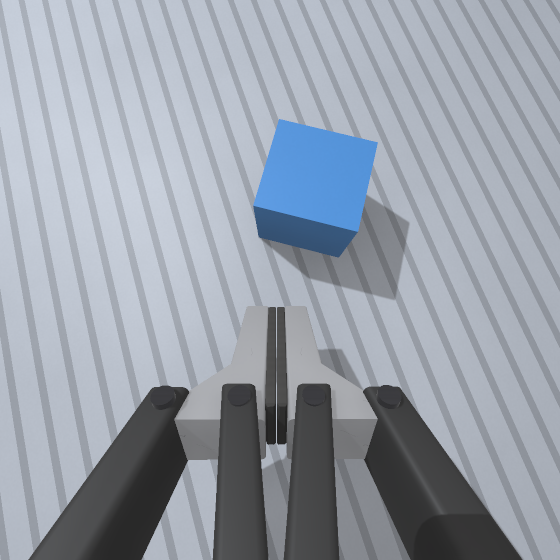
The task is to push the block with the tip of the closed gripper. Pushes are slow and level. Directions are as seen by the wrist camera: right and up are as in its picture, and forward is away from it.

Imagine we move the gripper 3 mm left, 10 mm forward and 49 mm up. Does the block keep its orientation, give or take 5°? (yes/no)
no

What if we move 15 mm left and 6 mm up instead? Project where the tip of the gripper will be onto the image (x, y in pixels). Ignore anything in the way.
(227, 308)

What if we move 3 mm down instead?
(276, 334)
